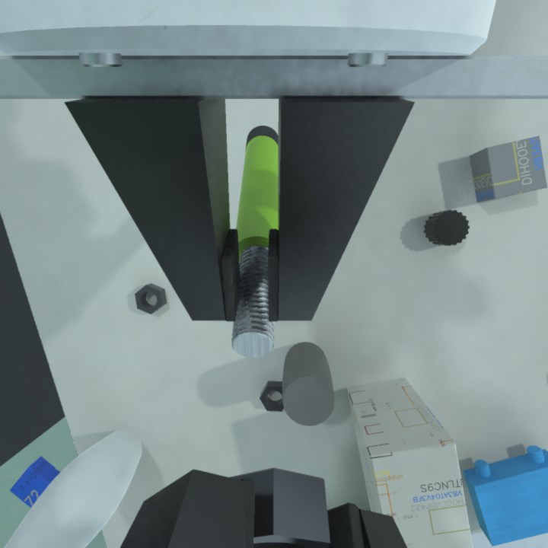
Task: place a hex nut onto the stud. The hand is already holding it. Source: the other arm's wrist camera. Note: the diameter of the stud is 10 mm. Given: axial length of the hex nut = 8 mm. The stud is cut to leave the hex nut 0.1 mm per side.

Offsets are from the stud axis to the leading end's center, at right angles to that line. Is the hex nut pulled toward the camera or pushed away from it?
pulled
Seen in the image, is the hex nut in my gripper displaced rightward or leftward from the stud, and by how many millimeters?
Rightward, 4.7 mm
